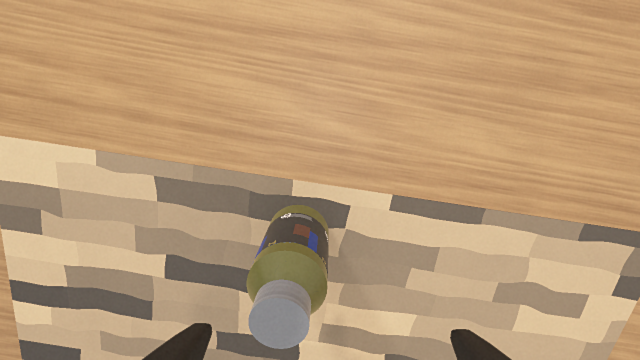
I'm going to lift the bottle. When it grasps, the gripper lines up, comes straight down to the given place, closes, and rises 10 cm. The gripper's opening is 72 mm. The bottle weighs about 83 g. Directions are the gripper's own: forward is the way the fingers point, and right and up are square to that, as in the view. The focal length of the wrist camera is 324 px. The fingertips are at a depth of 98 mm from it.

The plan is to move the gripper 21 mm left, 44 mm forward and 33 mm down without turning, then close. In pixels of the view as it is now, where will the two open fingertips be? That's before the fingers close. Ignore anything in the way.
[208, 317] and [363, 321]

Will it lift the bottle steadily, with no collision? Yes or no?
Yes

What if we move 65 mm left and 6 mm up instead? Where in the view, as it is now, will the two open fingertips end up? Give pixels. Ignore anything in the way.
[2, 308] and [234, 313]

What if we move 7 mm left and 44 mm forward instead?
[230, 254] and [397, 257]

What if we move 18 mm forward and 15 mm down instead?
[233, 328] and [428, 332]

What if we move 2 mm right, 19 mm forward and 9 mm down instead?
[238, 311] and [436, 316]
